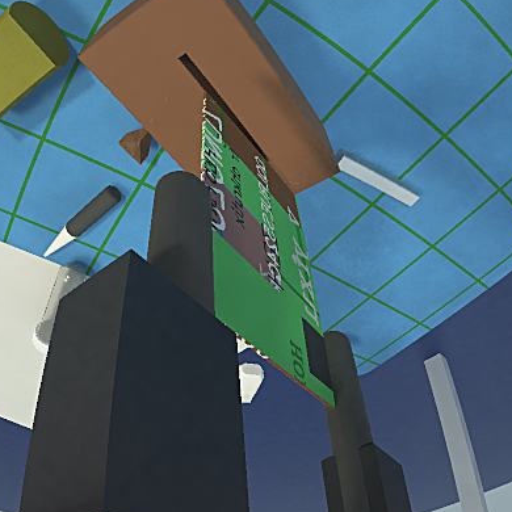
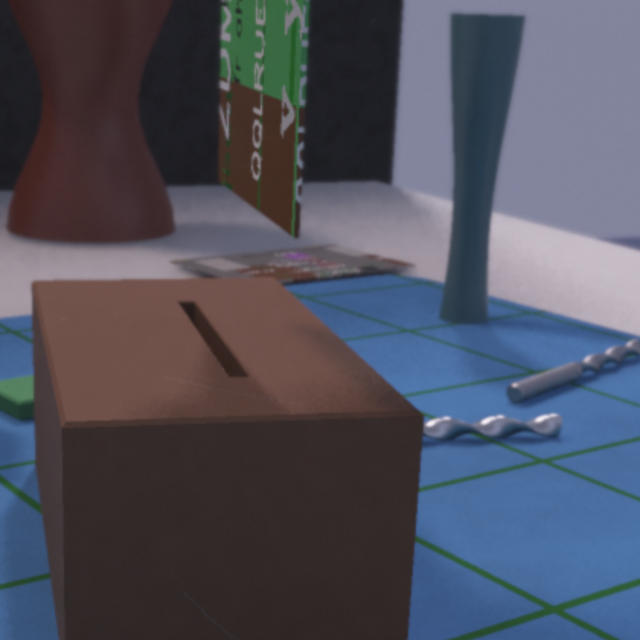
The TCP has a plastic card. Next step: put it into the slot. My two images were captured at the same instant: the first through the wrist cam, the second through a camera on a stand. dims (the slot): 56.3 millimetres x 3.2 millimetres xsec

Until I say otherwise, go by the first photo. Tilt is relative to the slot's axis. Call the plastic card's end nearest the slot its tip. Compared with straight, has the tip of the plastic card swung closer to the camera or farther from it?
closer
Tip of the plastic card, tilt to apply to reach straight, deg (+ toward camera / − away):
-2°
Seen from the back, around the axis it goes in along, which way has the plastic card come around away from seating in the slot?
Counterclockwise
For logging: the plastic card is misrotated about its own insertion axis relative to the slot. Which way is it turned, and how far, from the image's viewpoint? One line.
counterclockwise 2 degrees
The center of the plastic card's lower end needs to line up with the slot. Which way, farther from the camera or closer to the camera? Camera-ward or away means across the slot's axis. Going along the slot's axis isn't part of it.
Closer
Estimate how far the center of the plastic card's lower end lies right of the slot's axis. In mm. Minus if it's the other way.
+8.6
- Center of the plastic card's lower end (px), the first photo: (254, 147)
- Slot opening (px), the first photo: (227, 111)
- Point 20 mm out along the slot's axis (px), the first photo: (228, 137)
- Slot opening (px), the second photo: (210, 334)
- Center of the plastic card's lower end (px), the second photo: (254, 207)
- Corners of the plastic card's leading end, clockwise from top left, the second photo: (219, 183), (224, 183), (296, 236), (291, 237)
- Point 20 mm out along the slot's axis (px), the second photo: (212, 225)
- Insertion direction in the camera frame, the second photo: [-0.03, 0.95, 0.30]
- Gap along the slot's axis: 24.2 mm
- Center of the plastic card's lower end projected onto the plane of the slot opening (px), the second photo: (250, 342)
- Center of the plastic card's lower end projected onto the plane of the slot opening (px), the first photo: (250, 116)
